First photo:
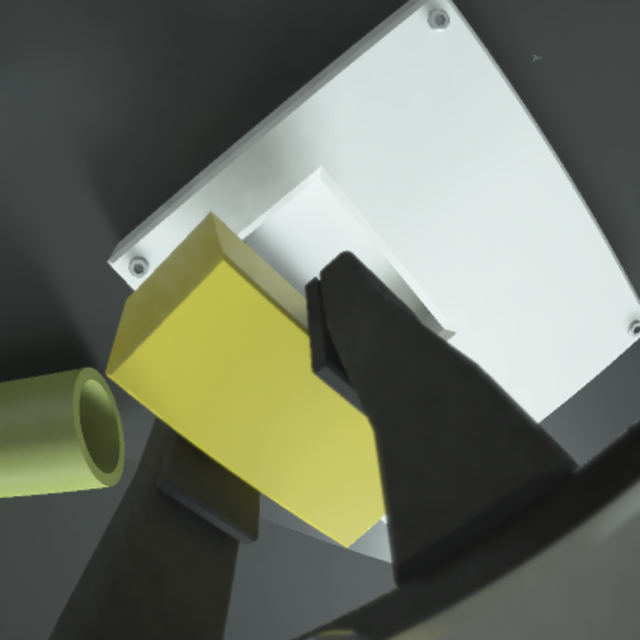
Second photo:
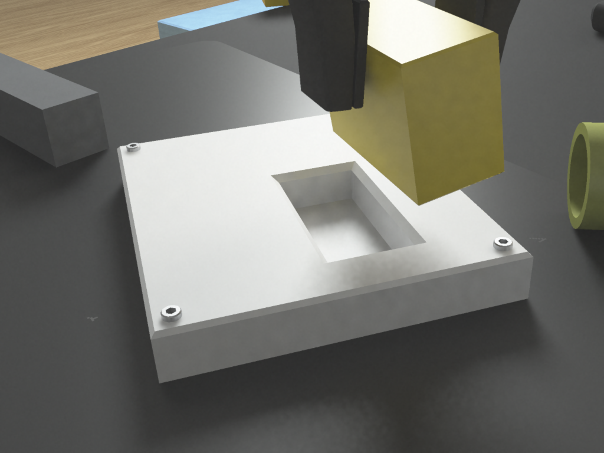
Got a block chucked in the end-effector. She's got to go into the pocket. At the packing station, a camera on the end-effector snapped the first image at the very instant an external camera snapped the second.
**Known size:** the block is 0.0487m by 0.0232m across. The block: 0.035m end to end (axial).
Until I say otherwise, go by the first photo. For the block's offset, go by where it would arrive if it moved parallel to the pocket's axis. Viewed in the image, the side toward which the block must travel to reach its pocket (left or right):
Right

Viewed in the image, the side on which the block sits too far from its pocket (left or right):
Left

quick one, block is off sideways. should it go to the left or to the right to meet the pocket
to the right

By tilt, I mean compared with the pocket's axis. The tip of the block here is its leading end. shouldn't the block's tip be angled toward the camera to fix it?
yes

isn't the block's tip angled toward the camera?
no

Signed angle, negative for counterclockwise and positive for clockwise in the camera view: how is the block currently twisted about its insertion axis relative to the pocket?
-5°

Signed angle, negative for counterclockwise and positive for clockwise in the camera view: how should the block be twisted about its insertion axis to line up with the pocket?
5°

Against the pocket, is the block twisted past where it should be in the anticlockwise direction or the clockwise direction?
anticlockwise

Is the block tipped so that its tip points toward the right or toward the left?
Its tip points toward the left.

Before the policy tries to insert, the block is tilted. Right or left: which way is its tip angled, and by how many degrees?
Left, 7 degrees
